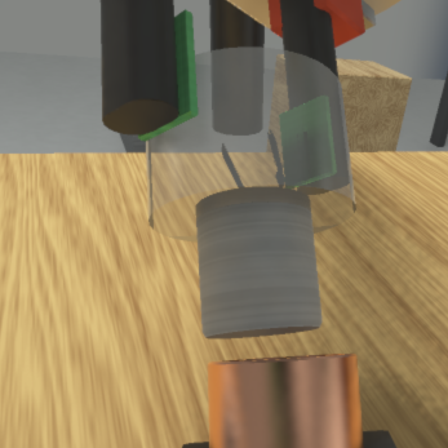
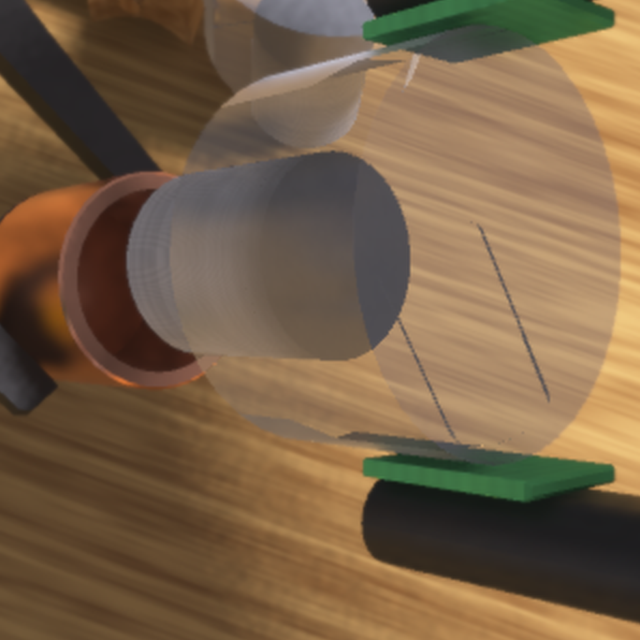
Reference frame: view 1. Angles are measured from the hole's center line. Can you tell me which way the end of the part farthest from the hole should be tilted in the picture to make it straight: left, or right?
Right

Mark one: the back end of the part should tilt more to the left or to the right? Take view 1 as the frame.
right

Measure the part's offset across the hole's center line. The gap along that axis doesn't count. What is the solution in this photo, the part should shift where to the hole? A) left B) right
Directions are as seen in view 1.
B

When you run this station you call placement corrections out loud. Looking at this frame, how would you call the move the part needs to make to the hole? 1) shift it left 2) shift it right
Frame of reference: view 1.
2

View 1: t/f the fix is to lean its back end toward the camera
true

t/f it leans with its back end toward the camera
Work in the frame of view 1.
false

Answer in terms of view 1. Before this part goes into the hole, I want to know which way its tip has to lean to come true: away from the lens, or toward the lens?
Away from the lens
